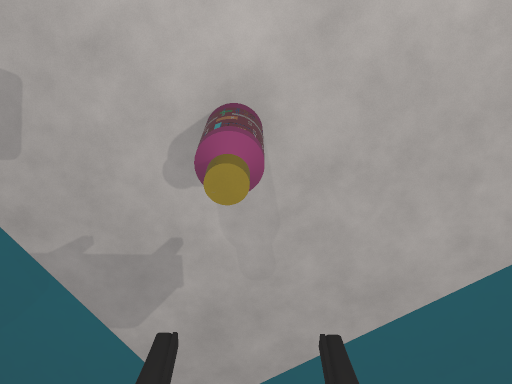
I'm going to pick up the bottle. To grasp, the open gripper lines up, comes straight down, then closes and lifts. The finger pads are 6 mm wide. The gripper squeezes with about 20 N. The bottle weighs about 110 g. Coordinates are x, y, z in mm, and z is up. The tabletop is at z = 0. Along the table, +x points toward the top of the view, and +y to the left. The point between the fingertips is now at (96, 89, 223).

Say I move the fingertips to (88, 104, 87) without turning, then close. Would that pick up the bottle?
No
